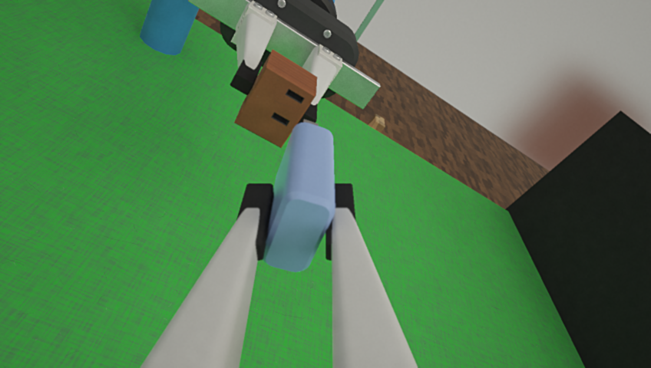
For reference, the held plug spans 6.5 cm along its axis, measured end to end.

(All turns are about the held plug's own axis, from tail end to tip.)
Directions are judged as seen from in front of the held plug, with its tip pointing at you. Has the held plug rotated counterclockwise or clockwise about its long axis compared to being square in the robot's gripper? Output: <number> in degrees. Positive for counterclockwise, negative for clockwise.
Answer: 20

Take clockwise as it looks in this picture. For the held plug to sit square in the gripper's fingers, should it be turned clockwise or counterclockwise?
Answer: counterclockwise

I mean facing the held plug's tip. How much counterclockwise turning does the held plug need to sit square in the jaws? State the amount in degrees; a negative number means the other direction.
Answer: -20

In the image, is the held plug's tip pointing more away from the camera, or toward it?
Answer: away
